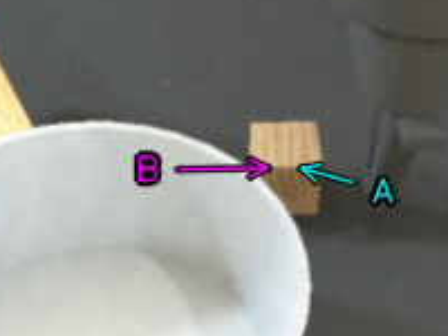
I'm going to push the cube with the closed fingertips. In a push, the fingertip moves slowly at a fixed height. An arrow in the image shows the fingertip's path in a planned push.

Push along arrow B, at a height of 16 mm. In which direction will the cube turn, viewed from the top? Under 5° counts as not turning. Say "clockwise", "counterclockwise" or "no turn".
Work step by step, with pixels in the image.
The push goes from (177, 169) to (267, 167).
In the image, it goes mostly right.
The center of mass is at (284, 168).
The push's line passes through the center of mass.
Pushing right, through the center of mass, slides it with almost no turn.
Answer: no turn
